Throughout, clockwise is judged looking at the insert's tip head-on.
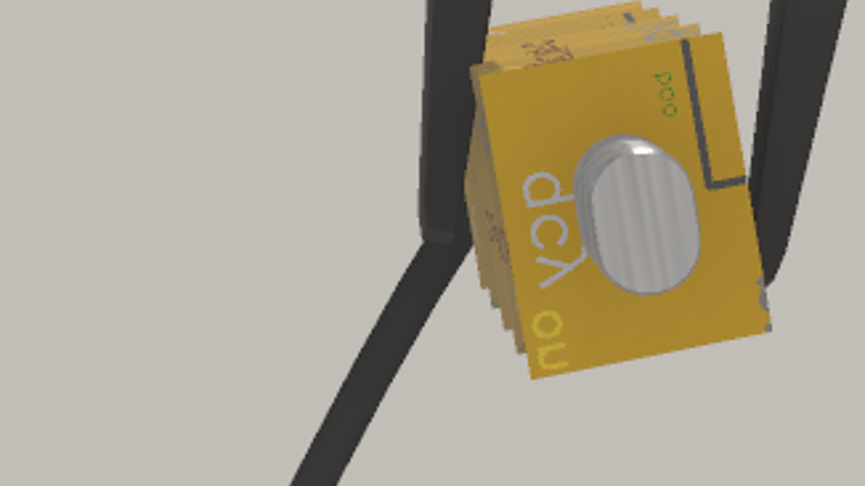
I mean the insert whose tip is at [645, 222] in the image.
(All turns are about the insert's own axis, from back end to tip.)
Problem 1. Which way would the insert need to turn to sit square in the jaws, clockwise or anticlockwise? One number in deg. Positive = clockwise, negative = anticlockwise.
19.3
